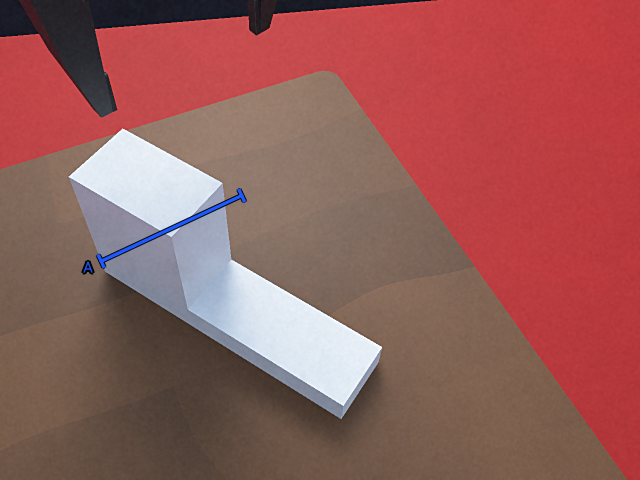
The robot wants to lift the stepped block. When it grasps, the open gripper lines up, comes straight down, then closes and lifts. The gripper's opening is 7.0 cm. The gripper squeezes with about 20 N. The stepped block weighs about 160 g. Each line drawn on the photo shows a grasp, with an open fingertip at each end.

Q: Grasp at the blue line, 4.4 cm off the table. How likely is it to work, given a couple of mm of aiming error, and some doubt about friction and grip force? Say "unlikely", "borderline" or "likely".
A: likely

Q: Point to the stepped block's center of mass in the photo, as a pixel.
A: (189, 257)
